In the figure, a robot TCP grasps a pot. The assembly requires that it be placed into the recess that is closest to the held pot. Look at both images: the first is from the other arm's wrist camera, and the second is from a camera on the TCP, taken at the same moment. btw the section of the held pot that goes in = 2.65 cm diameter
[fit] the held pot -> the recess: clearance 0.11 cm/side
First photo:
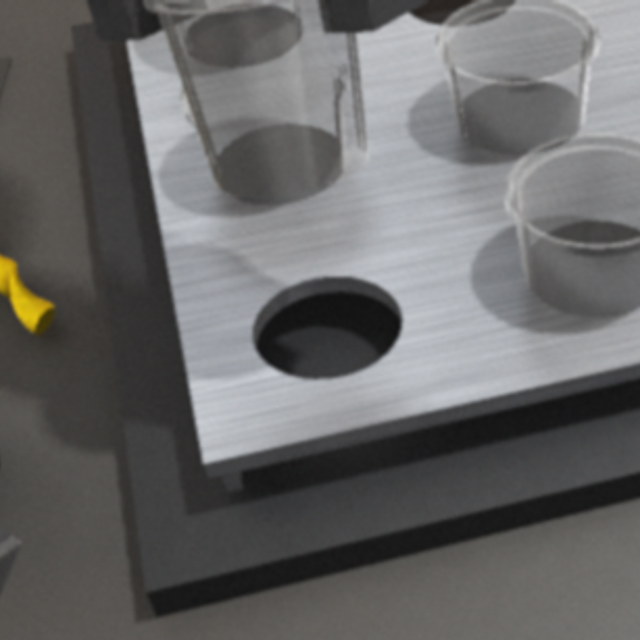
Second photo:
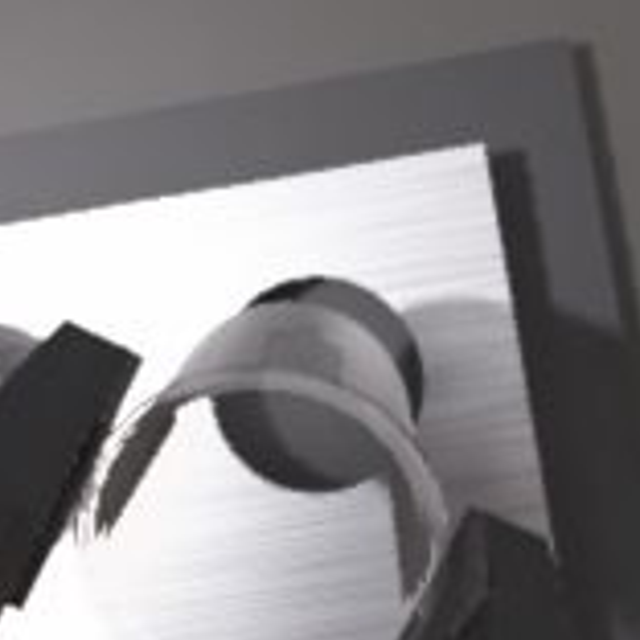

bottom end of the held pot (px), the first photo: (292, 169)
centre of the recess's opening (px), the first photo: (327, 325)
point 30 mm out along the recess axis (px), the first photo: (302, 197)
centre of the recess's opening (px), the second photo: (316, 383)
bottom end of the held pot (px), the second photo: (288, 416)
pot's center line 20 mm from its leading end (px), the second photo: (272, 493)
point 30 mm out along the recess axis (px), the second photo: (284, 391)
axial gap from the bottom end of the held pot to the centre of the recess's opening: 34.0 mm
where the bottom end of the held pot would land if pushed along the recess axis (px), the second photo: (323, 403)
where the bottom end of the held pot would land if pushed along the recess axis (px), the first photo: (321, 317)

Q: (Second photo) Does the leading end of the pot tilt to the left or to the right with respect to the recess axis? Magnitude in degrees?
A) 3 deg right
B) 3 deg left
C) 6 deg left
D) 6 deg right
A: B

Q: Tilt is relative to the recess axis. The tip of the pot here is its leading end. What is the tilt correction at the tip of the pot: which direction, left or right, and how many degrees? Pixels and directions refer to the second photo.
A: Right, 3°

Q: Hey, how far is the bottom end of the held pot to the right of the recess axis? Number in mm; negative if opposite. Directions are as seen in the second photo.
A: 1.0

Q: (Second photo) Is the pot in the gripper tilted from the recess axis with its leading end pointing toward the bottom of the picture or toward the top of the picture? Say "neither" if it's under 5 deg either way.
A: up

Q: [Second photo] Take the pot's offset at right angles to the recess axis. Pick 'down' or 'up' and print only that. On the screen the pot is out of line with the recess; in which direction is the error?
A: down

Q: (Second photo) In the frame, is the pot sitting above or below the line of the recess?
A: Below

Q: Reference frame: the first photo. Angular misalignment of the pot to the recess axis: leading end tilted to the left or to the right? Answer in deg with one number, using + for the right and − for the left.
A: 1
